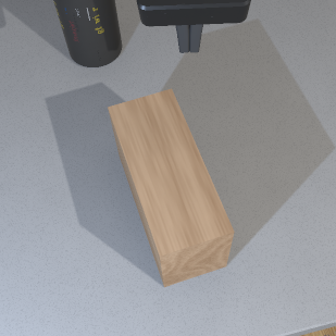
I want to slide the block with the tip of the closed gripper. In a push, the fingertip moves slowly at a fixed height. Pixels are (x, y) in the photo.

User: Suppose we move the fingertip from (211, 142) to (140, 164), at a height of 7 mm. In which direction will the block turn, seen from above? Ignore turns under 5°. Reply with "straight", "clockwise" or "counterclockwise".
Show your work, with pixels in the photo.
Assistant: In the photo, it goes mostly left.
The center of mass is at (167, 188). Projected to the push's height, it's at (169, 204).
The push's line passes above the center of mass.
Pushing left, above the center of mass, turns it counterclockwise.
Answer: counterclockwise
